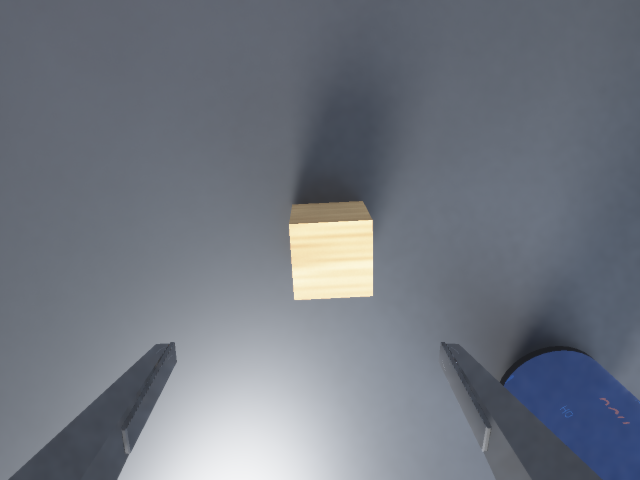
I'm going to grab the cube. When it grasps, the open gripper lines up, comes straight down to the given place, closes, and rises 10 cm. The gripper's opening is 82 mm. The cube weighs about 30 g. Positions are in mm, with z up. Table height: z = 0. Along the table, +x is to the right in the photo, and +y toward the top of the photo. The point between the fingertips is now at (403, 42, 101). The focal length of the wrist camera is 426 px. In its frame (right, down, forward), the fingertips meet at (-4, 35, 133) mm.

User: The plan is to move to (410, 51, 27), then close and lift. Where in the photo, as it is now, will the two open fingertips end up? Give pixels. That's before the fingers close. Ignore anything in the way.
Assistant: (235, 244) and (409, 245)

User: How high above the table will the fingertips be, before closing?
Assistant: 27 mm

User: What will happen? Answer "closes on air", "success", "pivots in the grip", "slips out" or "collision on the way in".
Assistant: success

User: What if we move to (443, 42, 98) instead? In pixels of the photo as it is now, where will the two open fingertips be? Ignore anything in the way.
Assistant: (305, 345) and (559, 345)

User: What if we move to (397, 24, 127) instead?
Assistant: (133, 465) and (440, 463)
